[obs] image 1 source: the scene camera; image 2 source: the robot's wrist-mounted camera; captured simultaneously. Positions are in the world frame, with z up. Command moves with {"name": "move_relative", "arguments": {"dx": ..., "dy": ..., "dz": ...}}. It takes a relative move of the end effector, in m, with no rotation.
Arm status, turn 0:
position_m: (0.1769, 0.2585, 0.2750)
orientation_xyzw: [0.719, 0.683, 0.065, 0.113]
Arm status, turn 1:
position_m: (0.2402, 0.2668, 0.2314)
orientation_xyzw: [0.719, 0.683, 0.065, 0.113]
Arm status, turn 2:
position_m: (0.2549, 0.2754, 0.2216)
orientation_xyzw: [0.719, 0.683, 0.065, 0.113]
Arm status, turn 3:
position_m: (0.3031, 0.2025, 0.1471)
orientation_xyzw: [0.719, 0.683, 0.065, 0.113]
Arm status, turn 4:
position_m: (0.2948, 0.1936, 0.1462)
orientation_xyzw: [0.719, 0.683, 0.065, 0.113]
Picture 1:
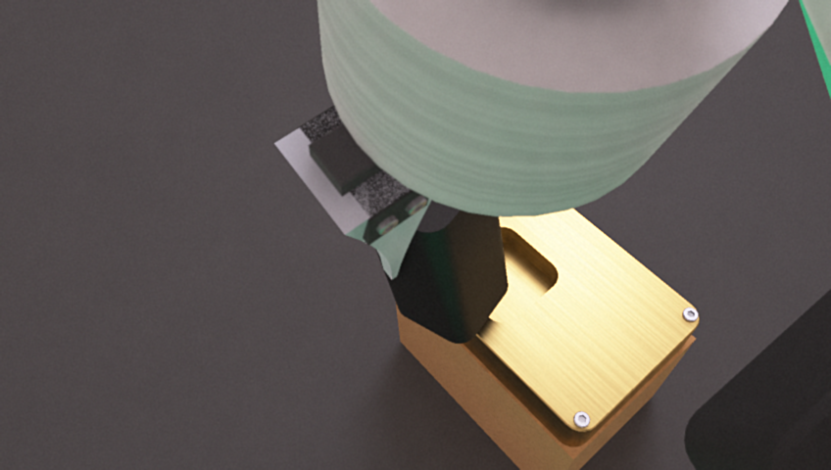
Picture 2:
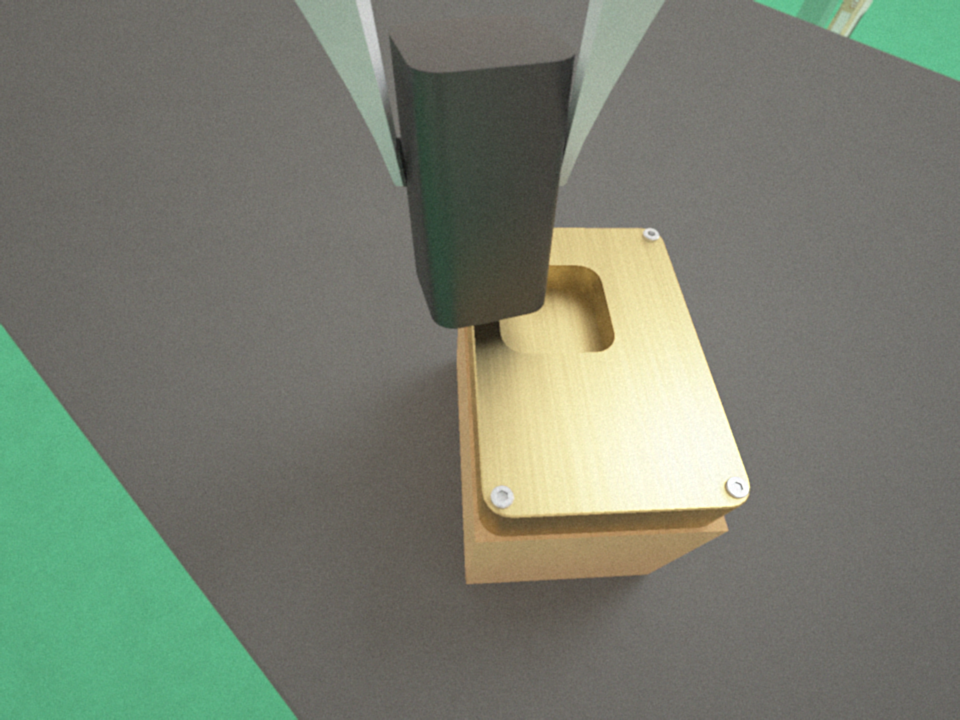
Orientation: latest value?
[0.719, 0.683, 0.065, 0.113]

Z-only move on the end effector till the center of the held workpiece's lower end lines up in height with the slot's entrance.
{"name": "move_relative", "arguments": {"dx": 0.0000, "dy": 0.0000, "dz": -0.0081}}
